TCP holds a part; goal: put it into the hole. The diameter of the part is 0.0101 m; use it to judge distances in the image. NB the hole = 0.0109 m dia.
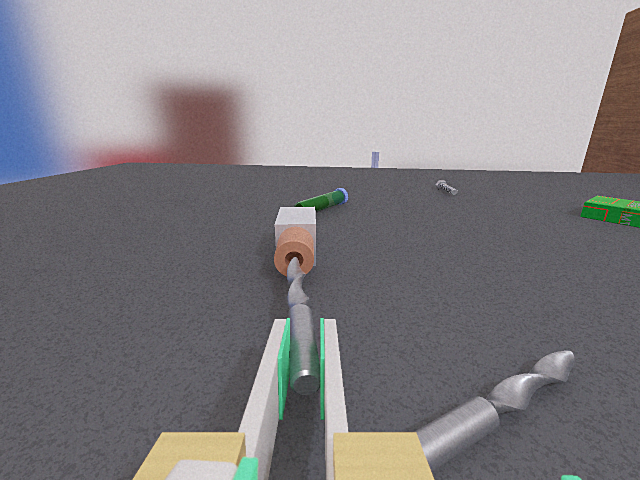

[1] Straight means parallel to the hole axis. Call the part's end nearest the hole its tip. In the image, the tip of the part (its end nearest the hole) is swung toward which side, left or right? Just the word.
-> left
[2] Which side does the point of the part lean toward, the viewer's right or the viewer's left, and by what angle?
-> The viewer's left, 5°
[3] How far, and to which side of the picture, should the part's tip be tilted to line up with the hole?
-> 5° to the right
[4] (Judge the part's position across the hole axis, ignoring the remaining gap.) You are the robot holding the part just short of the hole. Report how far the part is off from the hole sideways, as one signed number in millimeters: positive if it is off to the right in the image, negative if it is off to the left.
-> +1.1 mm
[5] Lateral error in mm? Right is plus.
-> 1.1 mm
